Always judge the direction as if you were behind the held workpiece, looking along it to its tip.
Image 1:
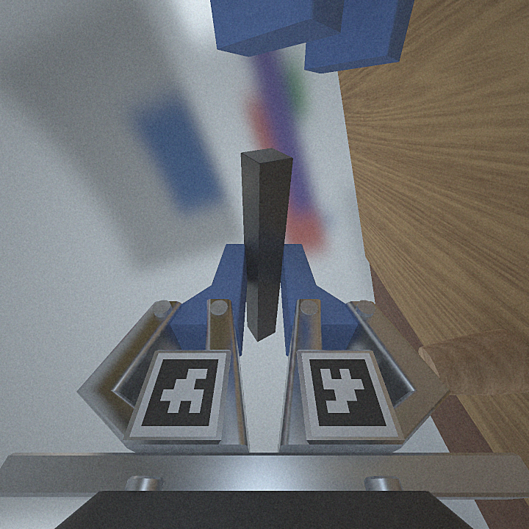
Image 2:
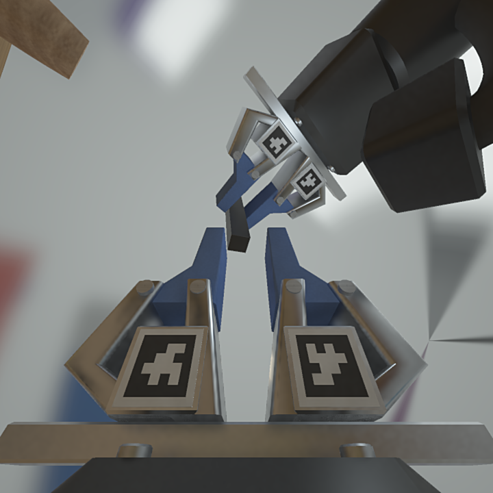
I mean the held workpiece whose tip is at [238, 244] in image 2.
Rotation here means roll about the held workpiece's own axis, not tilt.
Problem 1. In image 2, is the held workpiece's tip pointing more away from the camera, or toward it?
toward

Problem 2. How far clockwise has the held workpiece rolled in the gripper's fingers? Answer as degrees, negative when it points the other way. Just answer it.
31
